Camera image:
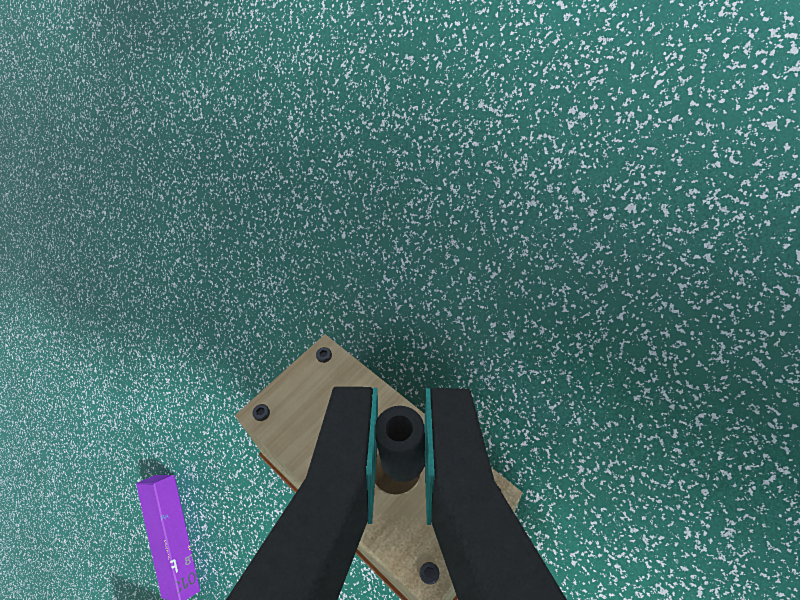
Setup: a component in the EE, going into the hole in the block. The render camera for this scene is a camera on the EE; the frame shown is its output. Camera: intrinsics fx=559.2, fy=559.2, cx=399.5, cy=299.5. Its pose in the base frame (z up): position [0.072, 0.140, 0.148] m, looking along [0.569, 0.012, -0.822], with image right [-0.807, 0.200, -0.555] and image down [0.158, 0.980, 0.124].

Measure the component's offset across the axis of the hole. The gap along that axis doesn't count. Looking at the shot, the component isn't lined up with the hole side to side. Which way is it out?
Right
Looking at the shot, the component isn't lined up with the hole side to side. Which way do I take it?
Left
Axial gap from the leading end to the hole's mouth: 20.7 mm
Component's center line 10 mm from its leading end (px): (401, 443)
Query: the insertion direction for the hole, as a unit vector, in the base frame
[0.51, 0.59, -0.63]
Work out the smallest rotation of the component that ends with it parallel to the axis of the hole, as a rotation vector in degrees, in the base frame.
[0, 0, 0]
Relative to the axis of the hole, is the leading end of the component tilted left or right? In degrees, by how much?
0°
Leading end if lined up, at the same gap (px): (390, 439)
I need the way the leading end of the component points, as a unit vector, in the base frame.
[0.51, 0.59, -0.63]
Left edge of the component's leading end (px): (381, 463)
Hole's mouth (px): (395, 468)
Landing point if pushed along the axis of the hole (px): (407, 487)
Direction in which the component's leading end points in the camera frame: [0.05, 0.58, 0.81]
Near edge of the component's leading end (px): (407, 481)
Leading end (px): (403, 459)
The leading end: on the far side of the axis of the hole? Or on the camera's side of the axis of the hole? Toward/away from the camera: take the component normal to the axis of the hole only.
Camera's side
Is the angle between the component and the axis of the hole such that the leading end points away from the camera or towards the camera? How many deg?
0°
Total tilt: 0°
